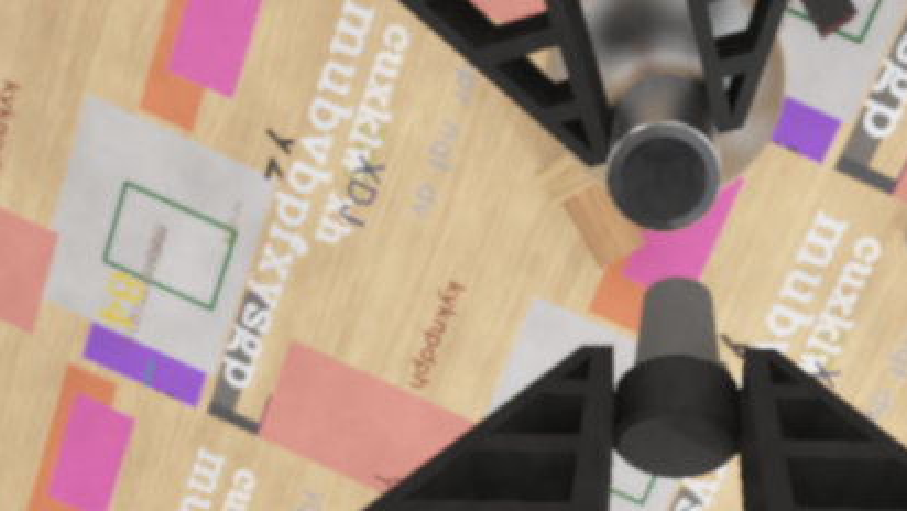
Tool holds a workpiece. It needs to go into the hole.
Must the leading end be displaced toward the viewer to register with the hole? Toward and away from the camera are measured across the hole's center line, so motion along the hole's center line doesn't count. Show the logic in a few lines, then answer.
Leading end at (677, 300), hole at (663, 179)
Gap along the axis ≈ 7.0 mm
Pushed straight in, it lands at (677, 280)
Its miss has a component of 101.3 px away from the viewer
Scale that way ≈ 5.78 px/mm
Offset = 101.3 / 5.78 = 17.5 mm
Answer: Yes
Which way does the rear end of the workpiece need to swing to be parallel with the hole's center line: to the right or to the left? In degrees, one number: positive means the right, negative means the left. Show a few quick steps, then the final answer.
Leading end at (677, 300)
20 mm back along its center line: (676, 403)
If it were straight, that would be at (679, 368)
The difference has a component of 2.6 px to the left
At about 7.04 px/mm, that's 2.6 / 7.04 = 0.4 mm
Its rear end leans asin(0.4 / 20) = 1° that way, so its leading end points to the right
Answer: 1
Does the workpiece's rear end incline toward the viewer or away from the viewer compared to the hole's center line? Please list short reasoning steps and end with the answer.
If it were straight, the workpiece would be seen about 28° from end-on
It's seen about 48° from end-on
Its rear end leans 48 - 28 = 20° away from the viewer, so its leading end points toward the viewer
Answer: Away
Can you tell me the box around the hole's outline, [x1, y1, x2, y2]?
[619, 136, 707, 220]
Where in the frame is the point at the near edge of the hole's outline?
(663, 136)
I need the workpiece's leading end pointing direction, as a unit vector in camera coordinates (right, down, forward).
[0.04, -0.79, 0.61]
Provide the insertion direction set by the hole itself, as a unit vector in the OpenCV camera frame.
[0.03, -0.54, 0.84]
